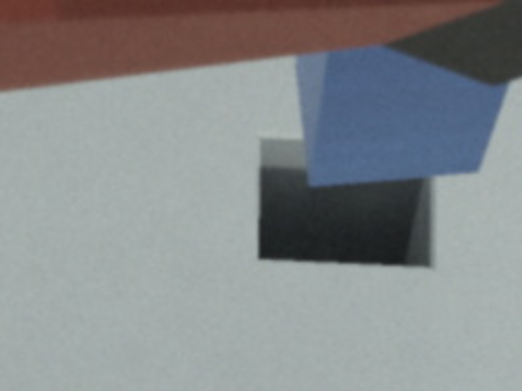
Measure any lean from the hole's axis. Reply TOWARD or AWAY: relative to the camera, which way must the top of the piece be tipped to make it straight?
AWAY

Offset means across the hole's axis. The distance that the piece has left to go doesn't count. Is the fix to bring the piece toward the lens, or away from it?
Away from the lens, 2.8 mm.

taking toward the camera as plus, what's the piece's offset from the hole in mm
+2.8 mm

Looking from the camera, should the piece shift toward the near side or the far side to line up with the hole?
Far side

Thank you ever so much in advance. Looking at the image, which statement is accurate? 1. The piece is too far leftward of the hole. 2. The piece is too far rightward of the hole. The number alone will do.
2

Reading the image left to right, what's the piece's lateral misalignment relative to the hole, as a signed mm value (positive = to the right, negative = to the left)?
+1.7 mm

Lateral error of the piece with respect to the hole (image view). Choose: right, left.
Right

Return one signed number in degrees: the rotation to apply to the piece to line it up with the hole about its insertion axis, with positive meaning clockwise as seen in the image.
8
